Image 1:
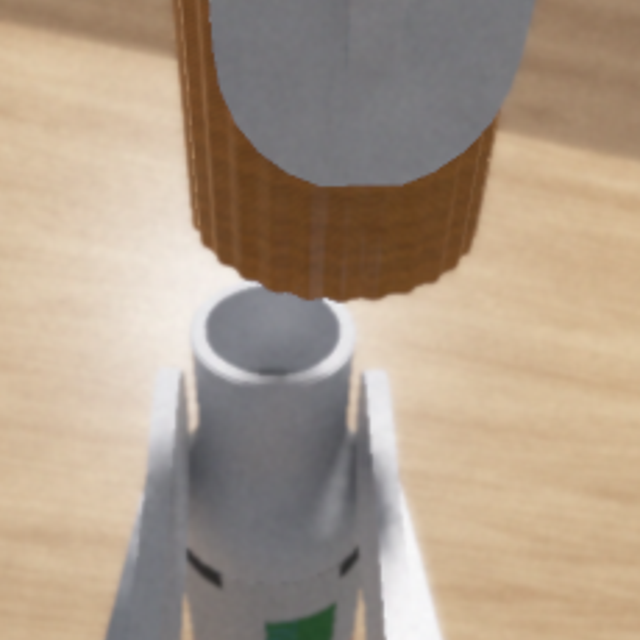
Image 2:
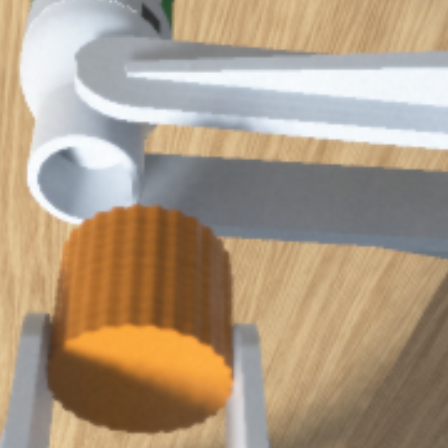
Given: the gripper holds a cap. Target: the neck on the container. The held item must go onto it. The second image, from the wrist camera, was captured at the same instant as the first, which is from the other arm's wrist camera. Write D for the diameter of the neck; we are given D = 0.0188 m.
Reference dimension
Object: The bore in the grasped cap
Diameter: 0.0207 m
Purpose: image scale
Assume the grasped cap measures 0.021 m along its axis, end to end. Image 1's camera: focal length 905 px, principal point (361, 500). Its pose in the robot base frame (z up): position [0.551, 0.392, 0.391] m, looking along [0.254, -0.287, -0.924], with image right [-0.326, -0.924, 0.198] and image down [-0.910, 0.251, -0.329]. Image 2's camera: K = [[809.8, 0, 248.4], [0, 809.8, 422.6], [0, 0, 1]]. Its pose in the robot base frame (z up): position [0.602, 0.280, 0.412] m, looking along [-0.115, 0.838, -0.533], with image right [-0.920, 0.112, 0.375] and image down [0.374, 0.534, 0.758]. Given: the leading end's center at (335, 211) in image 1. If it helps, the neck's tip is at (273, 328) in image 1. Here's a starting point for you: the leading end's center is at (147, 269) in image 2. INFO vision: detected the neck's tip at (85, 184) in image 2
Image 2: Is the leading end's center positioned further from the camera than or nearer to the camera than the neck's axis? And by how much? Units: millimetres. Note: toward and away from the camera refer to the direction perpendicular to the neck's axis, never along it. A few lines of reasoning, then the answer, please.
Image 2: leading end at (147, 269), neck at (85, 184)
Image 1: leading end at (335, 211), neck at (273, 328)
Let g be the gap along the axis, d the offset away from image 2's camera, and s the offset to the right in image 2
s ≈ 10.4 mm
In image 2 it looks 10.3 mm out along the axis: 0.66 g + 0.75 d - 0.04 s = 10.3
In image 1 it looks 5.4 mm across the axis (right is positive): -1.0 d + 0.02 s = 5.4
Solving: g = 22.1 mm, d = -5.2 mm
Answer: 5.2 mm nearer
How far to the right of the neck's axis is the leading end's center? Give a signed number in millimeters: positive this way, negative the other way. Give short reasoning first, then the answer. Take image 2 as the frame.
Leading end at (147, 269), neck at (85, 184)
Gap along the axis ≈ 22.1 mm
Pushed straight on, it lands at (151, 167)
Its miss has a component of 64.9 px to the right
Scale that way ≈ 6.25 px/mm
Offset = 64.9 / 6.25 = 10.4 mm
Answer: +10.4
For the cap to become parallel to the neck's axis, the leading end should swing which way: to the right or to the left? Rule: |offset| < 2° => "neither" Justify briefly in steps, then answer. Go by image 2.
Leading end at (147, 269)
20 mm back along its center line: (140, 380)
If it were straight, that would be at (142, 379)
The difference has a component of 1.7 px to the left
At about 7.56 px/mm, that's 1.7 / 7.56 = 0.2 mm
Its back end leans asin(0.2 / 20) = 1° that way, so its leading end points to the right
Answer: neither
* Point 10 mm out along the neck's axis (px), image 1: (272, 253)
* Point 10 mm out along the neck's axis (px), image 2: (80, 228)
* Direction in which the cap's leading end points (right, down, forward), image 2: [-0.02, -0.84, 0.54]
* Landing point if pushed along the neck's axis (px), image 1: (324, 393)
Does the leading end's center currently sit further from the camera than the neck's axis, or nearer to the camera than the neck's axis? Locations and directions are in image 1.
Nearer
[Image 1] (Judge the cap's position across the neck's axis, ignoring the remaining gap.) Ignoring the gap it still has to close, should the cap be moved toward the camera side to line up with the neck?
No
